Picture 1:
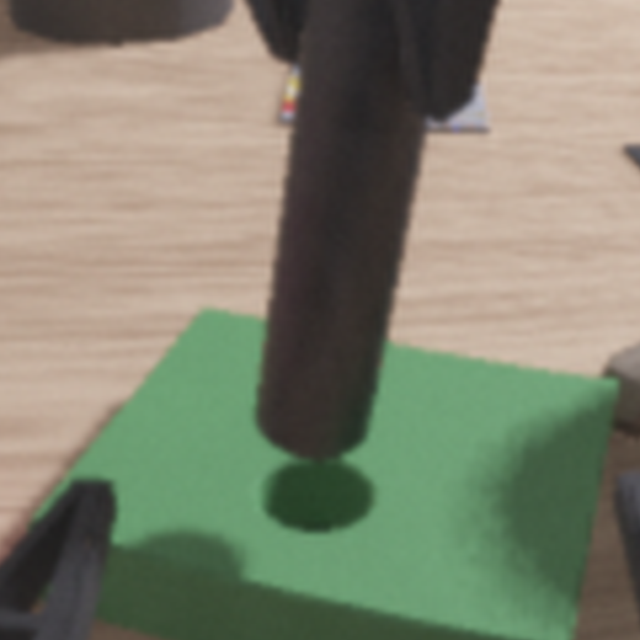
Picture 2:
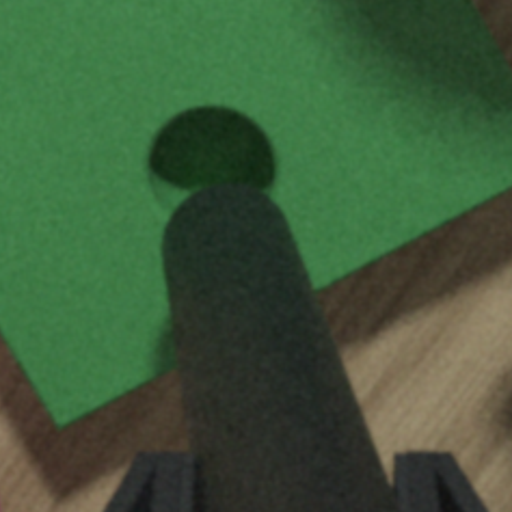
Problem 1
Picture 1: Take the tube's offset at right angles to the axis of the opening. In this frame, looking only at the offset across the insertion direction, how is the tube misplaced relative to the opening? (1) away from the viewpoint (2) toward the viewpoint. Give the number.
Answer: 2

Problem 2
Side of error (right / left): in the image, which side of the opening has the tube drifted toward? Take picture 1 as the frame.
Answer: Left

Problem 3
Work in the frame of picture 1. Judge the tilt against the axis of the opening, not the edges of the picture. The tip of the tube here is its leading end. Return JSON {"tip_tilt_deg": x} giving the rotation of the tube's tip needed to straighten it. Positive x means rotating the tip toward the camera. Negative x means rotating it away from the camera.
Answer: {"tip_tilt_deg": 5}

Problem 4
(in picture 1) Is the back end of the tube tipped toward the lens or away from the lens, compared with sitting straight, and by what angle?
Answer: Toward the lens, 5°

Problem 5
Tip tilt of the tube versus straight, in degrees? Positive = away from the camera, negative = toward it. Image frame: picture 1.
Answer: +5°

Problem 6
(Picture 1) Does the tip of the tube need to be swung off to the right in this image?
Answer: Yes.
